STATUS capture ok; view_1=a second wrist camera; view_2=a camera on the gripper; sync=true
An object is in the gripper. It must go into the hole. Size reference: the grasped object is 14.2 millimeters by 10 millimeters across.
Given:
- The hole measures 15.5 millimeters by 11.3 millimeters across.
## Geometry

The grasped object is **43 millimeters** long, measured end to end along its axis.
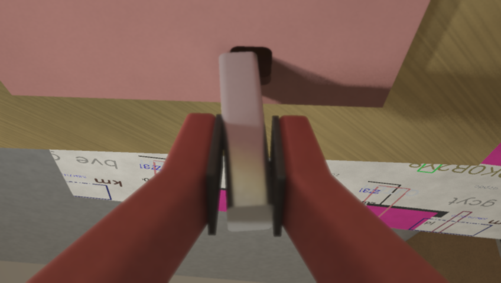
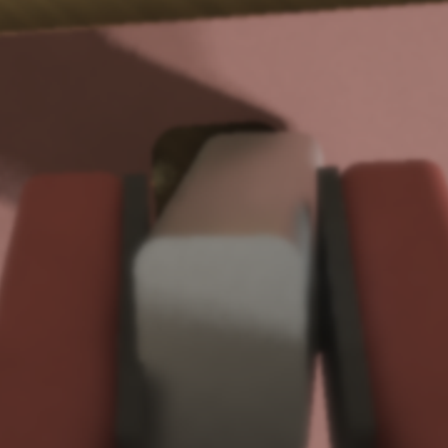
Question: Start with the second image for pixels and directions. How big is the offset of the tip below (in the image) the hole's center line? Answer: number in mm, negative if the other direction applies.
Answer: 0
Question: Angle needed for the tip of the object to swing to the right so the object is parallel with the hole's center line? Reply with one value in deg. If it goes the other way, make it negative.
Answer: -7
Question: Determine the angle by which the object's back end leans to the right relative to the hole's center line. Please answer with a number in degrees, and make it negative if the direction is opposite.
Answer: -7
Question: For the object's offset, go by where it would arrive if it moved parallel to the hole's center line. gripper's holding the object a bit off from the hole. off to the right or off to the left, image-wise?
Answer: to the right
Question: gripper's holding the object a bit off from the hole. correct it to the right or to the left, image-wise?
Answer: to the left
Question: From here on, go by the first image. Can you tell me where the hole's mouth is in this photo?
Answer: [251, 66]
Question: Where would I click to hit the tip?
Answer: [238, 71]
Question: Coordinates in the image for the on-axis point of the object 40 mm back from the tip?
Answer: [249, 207]
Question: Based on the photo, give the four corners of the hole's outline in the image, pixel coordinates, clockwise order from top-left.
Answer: [229, 45], [272, 46], [270, 85], [231, 84]
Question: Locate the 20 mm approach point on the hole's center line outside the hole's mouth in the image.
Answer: [247, 127]
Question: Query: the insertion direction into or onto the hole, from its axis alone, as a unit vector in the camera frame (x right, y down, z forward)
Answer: [0.05, -0.85, 0.53]
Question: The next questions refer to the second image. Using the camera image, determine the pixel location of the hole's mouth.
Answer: [222, 213]
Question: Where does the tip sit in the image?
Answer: [264, 216]
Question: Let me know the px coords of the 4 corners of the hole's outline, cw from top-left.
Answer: [149, 127], [282, 118], [294, 298], [162, 307]
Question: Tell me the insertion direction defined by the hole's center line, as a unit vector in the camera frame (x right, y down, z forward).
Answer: [0.02, -0.09, 1.00]
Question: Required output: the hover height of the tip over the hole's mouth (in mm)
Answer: 2 mm
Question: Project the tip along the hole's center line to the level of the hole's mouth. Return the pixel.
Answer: [262, 212]
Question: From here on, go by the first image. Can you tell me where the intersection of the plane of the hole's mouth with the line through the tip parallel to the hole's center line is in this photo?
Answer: [238, 65]
